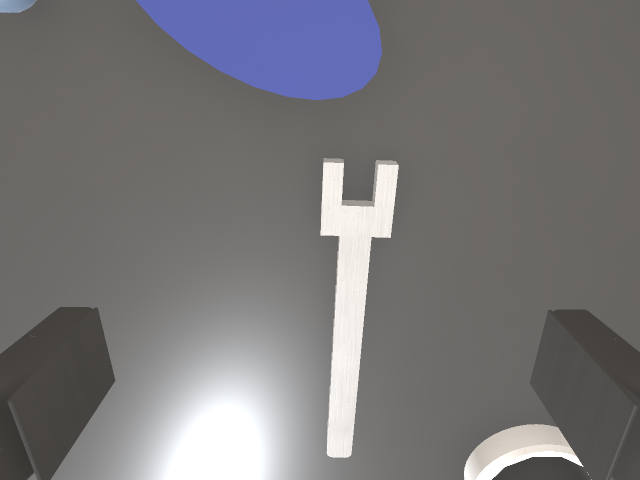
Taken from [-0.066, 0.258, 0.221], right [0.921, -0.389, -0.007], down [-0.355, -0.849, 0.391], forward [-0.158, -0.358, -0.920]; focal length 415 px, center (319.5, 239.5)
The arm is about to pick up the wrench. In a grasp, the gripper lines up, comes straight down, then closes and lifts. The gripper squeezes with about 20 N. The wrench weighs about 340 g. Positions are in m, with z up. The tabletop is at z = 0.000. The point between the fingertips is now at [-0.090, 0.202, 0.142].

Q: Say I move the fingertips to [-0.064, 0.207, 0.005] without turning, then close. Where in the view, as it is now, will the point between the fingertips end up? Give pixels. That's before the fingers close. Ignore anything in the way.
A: [364, 160]

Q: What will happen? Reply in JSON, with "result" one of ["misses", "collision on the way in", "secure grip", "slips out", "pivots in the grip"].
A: {"result": "pivots in the grip"}

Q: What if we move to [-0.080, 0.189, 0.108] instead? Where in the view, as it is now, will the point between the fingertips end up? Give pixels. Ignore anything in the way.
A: [365, 299]

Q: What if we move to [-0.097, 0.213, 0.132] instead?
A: [279, 297]

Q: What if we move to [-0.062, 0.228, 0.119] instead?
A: [382, 177]
